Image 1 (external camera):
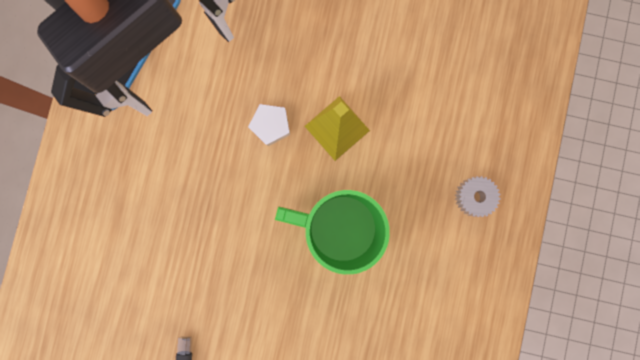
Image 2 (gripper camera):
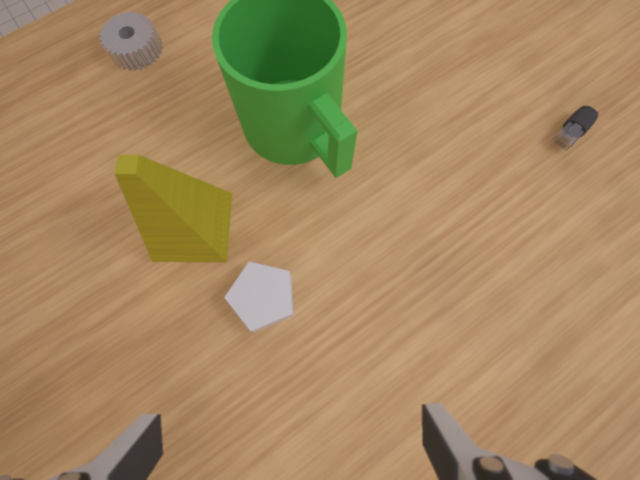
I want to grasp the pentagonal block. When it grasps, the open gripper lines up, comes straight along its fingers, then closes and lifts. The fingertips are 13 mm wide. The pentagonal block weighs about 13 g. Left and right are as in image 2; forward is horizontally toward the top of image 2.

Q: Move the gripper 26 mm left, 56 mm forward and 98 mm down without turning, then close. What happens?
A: It's held firmly, and lifts cleanly.

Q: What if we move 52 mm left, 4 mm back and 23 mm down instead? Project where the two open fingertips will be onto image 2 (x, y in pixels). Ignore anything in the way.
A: [45, 432] and [263, 423]

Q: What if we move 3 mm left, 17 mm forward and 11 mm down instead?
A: [174, 370] and [401, 362]

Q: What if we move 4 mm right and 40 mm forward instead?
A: [190, 300] and [425, 292]

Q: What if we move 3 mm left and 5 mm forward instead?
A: [153, 417] and [409, 408]

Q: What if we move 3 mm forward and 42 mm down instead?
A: [205, 403] and [394, 395]

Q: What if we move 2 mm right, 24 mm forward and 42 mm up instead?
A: [102, 355] and [475, 341]

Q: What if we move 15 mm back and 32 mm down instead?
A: [193, 459] and [402, 451]
